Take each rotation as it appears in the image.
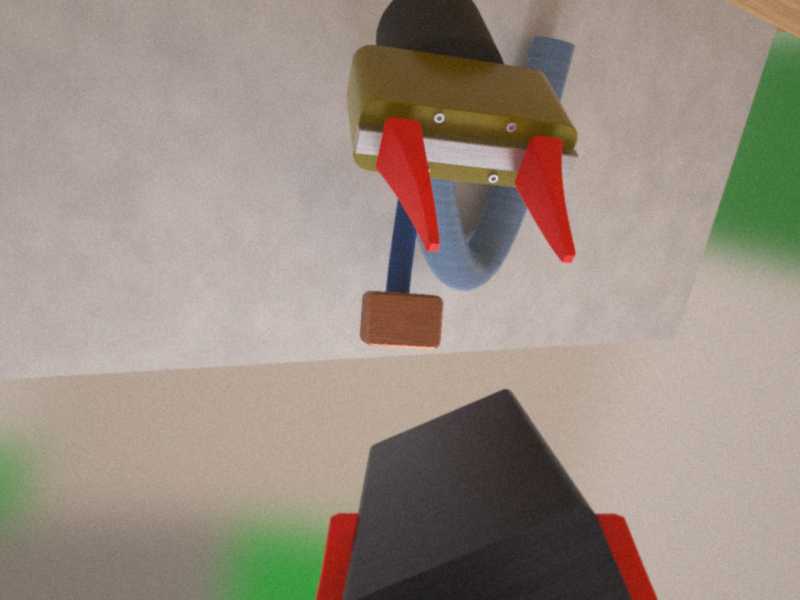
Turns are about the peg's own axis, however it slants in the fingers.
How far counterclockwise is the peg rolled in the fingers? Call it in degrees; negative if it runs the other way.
+23

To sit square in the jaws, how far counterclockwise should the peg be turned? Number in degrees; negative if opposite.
-23
